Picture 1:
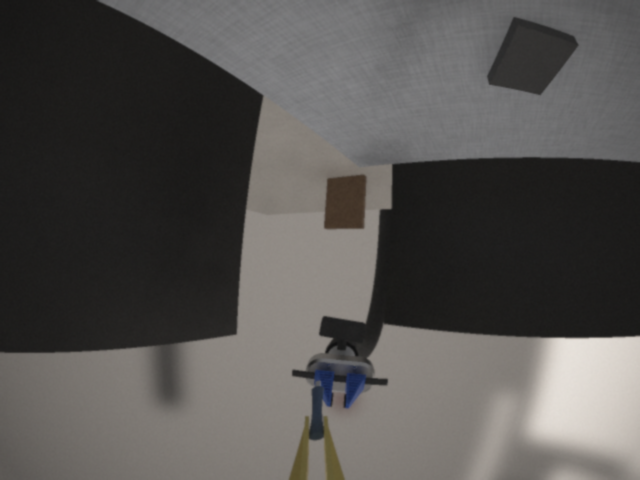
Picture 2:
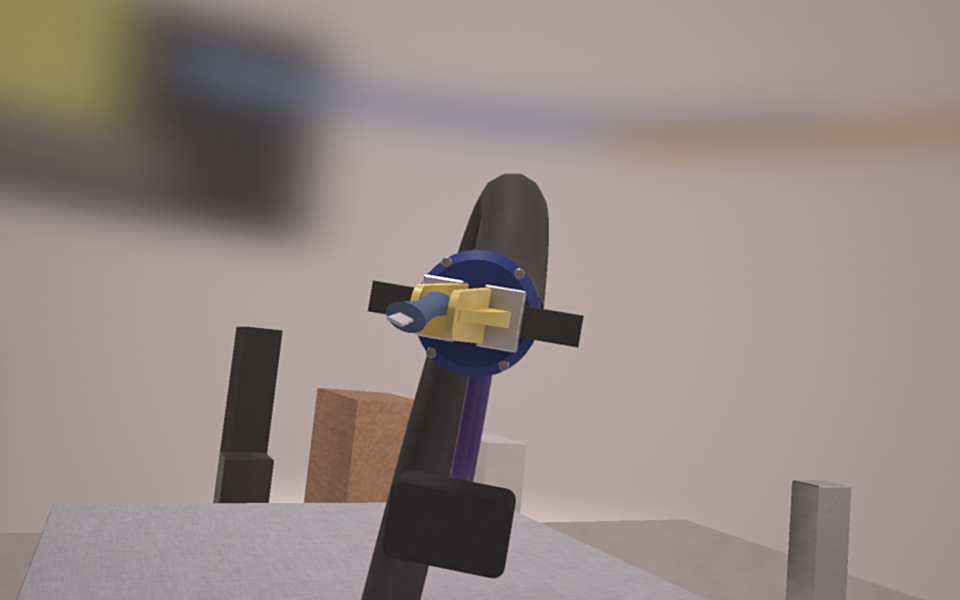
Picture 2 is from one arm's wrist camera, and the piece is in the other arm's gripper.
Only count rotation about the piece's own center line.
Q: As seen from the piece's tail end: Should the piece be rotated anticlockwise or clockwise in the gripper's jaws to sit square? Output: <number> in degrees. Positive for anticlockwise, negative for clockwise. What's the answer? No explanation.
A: -18
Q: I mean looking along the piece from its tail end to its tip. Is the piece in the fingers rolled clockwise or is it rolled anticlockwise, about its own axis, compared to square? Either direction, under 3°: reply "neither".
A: anticlockwise
